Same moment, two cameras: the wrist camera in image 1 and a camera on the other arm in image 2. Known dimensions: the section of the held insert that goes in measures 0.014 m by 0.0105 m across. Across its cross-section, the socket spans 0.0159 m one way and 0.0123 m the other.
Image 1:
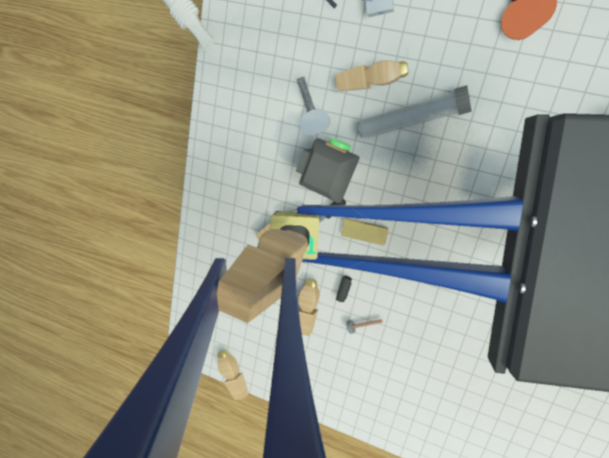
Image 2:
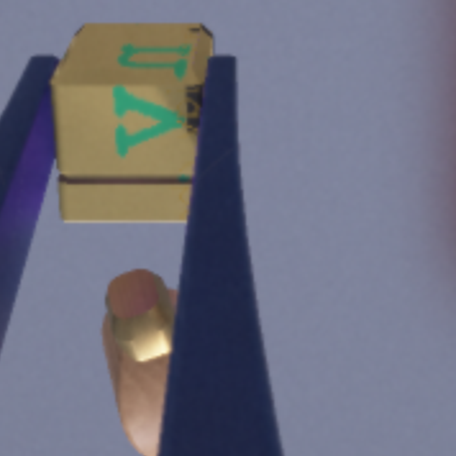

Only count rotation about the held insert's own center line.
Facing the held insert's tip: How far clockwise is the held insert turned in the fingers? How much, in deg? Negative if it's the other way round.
-16
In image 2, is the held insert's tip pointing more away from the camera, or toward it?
Toward
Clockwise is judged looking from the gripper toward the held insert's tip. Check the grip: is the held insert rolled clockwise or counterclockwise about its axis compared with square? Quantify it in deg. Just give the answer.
Clockwise, 16°
